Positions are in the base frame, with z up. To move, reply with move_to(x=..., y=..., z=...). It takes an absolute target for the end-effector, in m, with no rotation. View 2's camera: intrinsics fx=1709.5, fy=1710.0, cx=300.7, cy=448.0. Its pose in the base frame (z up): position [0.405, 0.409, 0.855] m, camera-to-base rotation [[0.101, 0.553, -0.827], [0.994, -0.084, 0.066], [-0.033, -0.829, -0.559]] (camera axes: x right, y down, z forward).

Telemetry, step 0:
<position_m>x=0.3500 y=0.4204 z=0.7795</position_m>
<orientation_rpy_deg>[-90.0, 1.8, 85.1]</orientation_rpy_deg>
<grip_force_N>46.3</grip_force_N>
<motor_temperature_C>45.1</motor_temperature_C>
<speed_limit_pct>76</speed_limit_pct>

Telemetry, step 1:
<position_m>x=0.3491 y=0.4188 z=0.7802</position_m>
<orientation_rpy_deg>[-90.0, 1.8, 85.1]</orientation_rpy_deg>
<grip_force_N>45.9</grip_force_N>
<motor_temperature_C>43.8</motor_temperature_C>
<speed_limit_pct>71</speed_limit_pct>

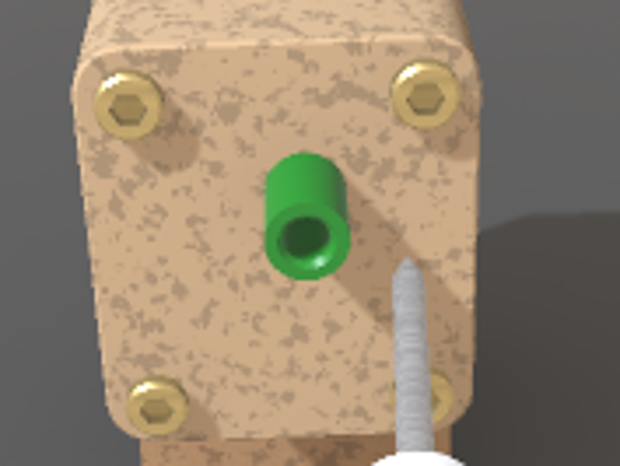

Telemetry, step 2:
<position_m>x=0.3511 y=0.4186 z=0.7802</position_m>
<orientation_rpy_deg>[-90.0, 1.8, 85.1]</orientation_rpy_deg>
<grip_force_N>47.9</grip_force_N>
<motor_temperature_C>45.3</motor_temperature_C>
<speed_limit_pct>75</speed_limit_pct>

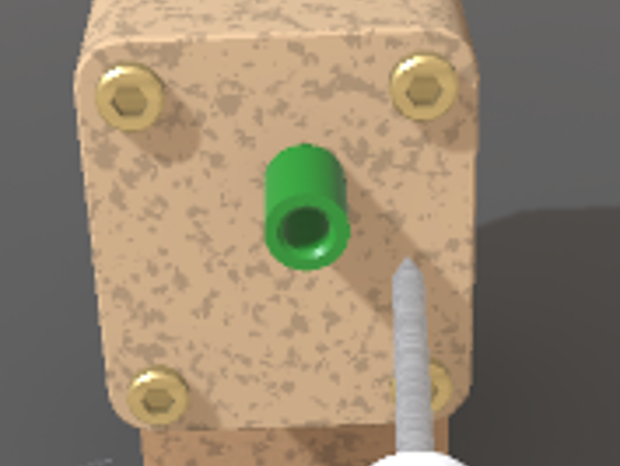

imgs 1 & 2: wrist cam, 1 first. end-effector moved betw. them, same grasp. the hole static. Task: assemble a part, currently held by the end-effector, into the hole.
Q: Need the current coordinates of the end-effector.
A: x=0.3511 y=0.4186 z=0.7802
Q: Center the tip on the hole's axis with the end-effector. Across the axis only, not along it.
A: move_to(x=0.3503, y=0.4095, z=0.7802)
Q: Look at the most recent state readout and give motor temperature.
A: 45.3 C
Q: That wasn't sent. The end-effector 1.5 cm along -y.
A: move_to(x=0.3511, y=0.4036, z=0.7802)
